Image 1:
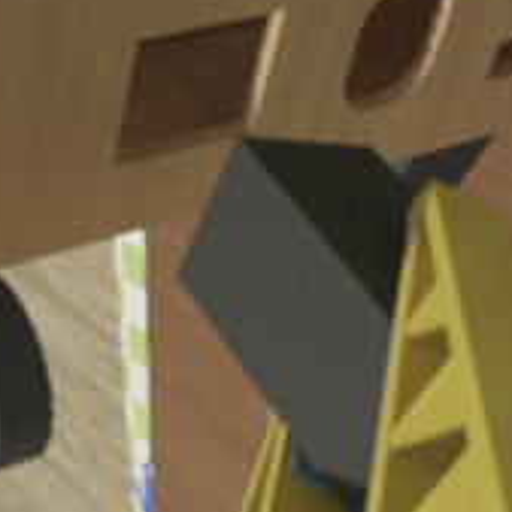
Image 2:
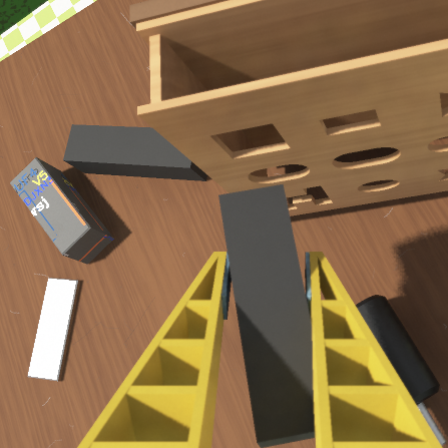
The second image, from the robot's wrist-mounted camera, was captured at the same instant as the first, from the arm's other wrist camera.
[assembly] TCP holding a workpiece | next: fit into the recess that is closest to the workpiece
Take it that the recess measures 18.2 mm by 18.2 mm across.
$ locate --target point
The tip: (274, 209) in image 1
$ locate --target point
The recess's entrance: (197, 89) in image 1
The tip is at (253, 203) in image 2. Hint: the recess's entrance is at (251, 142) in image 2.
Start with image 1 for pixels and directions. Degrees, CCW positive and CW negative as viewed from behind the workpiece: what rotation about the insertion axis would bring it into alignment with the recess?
16°
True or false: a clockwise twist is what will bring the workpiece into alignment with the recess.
False
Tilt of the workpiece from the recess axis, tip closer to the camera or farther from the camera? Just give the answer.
Farther
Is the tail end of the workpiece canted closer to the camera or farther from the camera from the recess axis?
Closer
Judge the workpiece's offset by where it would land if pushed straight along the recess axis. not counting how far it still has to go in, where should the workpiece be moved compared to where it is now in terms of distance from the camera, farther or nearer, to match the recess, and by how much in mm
farther, 1 mm
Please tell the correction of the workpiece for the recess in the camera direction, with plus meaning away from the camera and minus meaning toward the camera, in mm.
+1 mm
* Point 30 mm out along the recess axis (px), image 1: (344, 275)
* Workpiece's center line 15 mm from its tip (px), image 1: (346, 298)
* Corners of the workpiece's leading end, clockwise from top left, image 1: (237, 135), (371, 145), (308, 277), (174, 275)
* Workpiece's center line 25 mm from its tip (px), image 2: (268, 288)
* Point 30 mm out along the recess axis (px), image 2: (258, 242)
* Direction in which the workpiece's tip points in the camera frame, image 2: [-0.18, -0.90, 0.40]
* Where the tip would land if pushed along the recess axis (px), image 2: (248, 140)
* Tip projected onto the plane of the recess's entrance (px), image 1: (184, 94)
